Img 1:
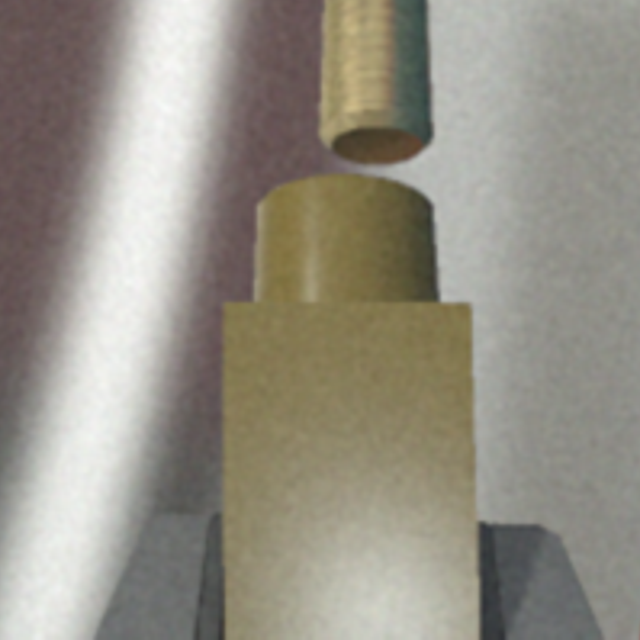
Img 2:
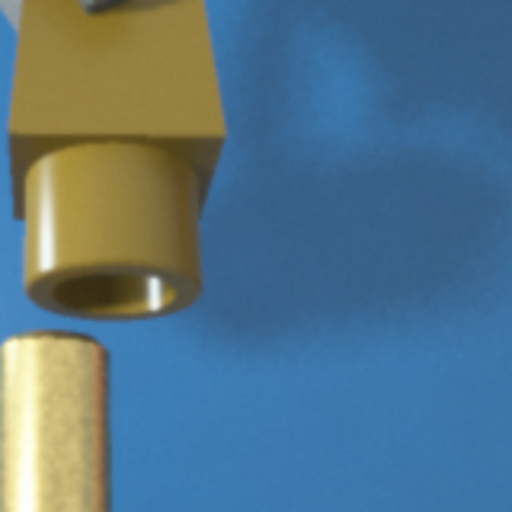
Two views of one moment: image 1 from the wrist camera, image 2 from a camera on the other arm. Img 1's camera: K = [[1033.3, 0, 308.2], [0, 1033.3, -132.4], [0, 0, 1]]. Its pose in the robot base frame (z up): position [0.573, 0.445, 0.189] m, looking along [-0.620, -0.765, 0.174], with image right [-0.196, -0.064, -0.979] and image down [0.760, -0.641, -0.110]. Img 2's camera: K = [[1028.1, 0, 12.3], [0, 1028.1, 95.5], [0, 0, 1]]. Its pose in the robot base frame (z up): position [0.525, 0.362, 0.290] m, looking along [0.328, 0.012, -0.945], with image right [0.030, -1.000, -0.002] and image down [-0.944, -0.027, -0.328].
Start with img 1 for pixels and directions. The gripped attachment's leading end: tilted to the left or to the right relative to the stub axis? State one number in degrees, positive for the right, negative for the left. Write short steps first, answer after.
Leading end at [345, 208]
30 mm back along its center line: [351, 623]
If it were straight, that would be at [338, 623]
The difference has a component of 12.8 px to the right
At about 14.13 px/mm, that's 12.8 / 14.13 = 0.9 mm
Its rear end leans asin(0.9 / 30) = 2° that way, so its leading end points to the left
So: -2
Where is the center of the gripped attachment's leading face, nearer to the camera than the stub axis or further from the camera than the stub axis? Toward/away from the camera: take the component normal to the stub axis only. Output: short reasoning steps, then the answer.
Img 1: leading end at [345, 208], stub at [376, 146]
Img 2: leading end at [112, 294], stub at [53, 341]
Let g be the gap along the axis, d the offset away from img 1's camera, and s the offset to the right in img 1
s ≈ -2.7 mm
In img 1 it looks 5.4 mm out along the axis: 0.91 g + 0.42 d + 0.01 s = 5.4
In img 2 it looks 5.2 mm across the axis (right is positive): 1.0 d - 0.01 s = 5.2
Solving: g = 3.6 mm, d = 5.2 mm
So: further
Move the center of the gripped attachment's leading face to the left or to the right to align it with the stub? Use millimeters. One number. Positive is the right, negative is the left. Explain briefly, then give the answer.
Leading end at [345, 208], stub at [376, 146]
Gap along the axis ≈ 3.6 mm
Pushed straight on, it lands at [346, 170]
Its miss has a component of 30.0 px to the left
Scale that way ≈ 11.17 px/mm
Offset = 30.0 / 11.17 = 2.7 mm
So: +2.7
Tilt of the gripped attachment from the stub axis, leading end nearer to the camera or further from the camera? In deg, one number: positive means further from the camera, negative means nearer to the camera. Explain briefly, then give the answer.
If it were straight, the gripped attachment would be seen about 68° from end-on
It's seen about 68° from end-on
Its rear end leans 68 - 68 = 0°
So: 0
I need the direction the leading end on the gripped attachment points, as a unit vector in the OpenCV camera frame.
[0.01, -0.77, 0.64]
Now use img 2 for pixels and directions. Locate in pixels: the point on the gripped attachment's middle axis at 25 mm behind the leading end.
[108, 54]
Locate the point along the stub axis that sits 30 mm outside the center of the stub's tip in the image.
[56, 51]
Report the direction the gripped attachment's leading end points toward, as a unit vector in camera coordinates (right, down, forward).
[-0.03, 0.87, -0.50]
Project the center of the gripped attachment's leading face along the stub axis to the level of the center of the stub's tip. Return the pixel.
[113, 335]
